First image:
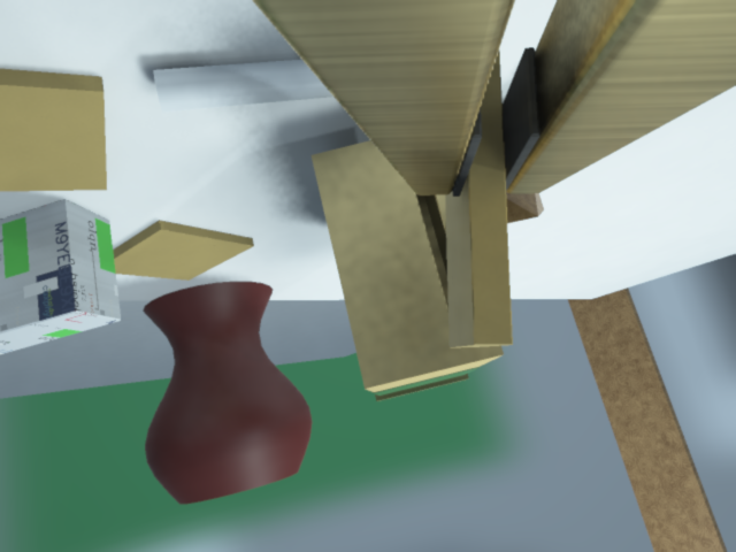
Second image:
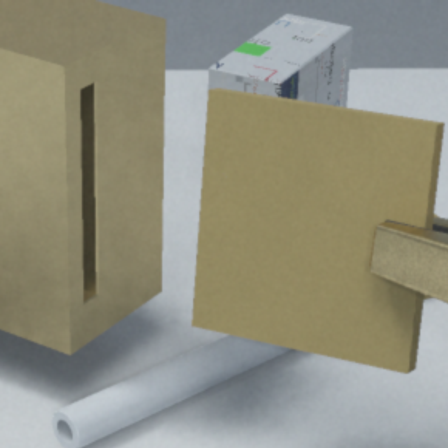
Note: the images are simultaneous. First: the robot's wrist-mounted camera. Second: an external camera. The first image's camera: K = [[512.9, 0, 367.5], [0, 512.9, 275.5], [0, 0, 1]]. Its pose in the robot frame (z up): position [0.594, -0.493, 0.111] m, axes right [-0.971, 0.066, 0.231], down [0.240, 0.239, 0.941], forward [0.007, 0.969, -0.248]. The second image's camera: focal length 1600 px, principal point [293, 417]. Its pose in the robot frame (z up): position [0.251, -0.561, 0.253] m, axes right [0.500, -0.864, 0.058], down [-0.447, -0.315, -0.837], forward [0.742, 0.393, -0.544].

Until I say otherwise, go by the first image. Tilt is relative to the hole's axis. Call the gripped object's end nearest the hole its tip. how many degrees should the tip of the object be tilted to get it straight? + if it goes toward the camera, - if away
+6°
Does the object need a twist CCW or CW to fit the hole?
It needs a 14° twist CCW.
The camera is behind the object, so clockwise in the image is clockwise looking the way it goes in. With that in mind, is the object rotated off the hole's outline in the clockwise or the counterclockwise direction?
It's rotated off in the clockwise direction.
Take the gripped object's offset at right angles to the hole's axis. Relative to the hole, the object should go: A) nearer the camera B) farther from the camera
B
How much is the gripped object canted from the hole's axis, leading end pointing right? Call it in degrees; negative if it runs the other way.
0
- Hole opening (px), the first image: [440, 246]
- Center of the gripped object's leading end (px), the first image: [456, 230]
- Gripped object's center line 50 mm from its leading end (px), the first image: [476, 163]
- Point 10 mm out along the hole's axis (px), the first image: [442, 237]
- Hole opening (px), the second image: [89, 196]
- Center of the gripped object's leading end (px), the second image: [204, 209]
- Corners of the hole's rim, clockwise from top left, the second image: [81, 90], [95, 83], [97, 294], [84, 302]
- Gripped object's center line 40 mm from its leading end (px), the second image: [344, 235]
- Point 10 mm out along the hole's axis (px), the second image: [120, 206]
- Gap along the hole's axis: 36.3 mm
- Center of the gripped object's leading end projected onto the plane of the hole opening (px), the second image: [89, 173]
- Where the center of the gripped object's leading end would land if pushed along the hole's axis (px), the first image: [445, 265]
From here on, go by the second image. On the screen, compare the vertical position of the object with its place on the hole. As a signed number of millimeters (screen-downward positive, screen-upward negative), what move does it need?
+6.0 mm
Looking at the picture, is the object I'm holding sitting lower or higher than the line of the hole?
higher
